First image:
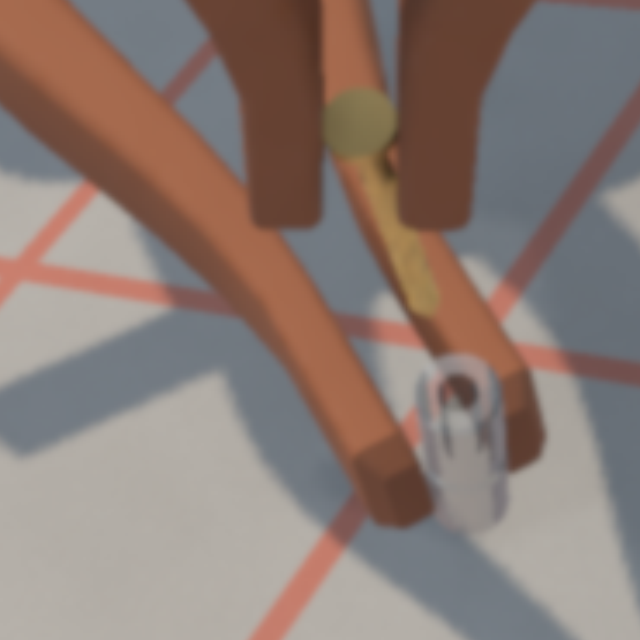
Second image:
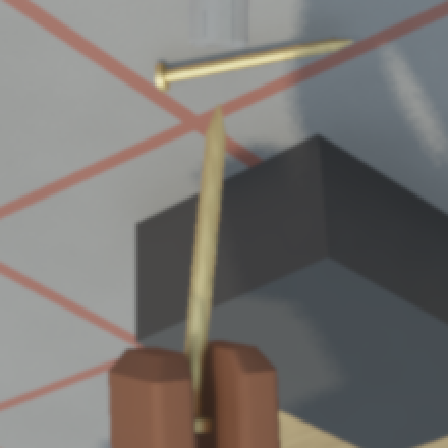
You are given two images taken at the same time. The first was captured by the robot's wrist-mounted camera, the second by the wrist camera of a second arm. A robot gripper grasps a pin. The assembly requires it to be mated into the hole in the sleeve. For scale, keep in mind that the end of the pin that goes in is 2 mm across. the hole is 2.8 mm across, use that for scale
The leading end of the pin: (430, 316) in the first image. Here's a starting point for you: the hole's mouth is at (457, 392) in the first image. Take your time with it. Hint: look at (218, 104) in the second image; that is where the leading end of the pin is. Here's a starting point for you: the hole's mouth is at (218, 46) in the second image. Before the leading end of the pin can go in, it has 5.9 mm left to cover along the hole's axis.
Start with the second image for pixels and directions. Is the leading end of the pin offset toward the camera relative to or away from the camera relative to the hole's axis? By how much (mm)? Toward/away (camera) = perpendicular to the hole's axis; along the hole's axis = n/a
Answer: toward, 3.5 mm
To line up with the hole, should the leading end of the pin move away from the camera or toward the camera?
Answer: away
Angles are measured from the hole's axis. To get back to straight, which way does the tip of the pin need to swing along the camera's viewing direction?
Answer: Toward the camera
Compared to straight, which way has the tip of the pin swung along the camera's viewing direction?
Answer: Away from the camera
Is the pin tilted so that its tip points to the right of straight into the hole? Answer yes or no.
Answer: yes
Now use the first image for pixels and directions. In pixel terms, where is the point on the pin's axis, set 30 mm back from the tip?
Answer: (358, 122)
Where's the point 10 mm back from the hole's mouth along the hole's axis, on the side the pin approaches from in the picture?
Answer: (451, 338)
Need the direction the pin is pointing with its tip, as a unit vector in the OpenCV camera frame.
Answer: [0.20, 0.42, 0.88]
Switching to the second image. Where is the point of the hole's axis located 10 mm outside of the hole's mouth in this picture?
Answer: (216, 148)
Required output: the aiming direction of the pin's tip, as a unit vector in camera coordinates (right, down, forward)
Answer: [0.11, -0.97, 0.20]
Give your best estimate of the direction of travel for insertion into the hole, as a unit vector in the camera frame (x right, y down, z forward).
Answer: [0.03, -0.99, 0.17]
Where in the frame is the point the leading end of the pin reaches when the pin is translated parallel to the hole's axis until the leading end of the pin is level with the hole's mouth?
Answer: (220, 42)
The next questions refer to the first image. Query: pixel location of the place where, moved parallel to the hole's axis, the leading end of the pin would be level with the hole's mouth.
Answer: (434, 348)
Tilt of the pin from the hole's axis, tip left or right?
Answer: right
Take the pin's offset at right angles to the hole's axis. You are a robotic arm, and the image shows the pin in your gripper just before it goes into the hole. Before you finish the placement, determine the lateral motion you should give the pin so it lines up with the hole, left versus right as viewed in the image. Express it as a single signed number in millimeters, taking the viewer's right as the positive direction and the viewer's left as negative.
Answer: +1.2 mm
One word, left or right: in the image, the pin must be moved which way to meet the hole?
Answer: right
